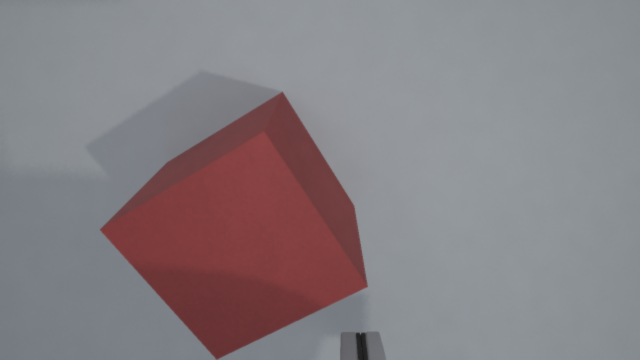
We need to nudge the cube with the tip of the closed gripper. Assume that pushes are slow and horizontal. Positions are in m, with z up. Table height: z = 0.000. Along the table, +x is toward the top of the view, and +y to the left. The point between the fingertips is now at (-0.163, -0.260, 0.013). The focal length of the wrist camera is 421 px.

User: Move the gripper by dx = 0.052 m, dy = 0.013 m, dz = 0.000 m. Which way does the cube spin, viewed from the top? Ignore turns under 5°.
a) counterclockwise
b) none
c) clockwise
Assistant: a
